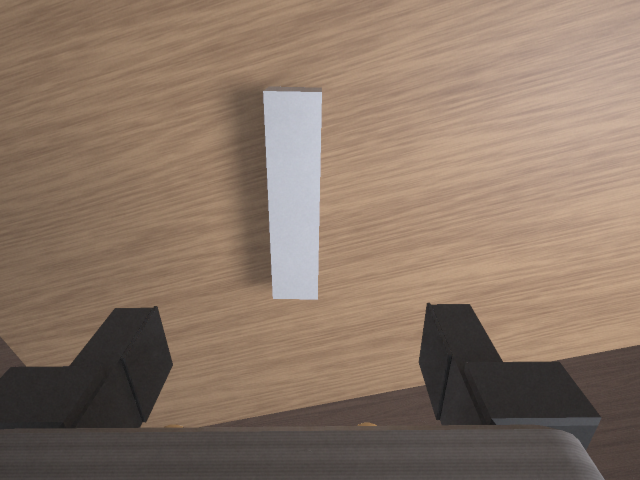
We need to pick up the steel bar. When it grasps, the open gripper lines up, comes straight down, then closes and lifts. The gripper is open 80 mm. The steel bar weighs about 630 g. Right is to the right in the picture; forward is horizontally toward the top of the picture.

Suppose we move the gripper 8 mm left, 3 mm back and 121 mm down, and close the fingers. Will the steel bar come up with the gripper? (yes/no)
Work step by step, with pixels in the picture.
Open fingertips: (227, 203) and (360, 201)
Their height above the table: 7 mm
Way in: clear.
The fingers overlap it by 16 mm from their tips.
Width at the pads: 28 mm
Once gripped, the pads press on it head-on.
Weight: about 630 g
Center of mass: (295, 201), 2 mm horizontally from the middle of where it's gripped
The pads can hold that.
Answer: yes

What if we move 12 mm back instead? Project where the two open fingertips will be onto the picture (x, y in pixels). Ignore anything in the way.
(172, 364) and (417, 362)

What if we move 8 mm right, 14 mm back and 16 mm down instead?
(211, 336) and (430, 333)

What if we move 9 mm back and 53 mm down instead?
(213, 271) and (391, 268)

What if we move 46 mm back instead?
(189, 431) and (406, 430)
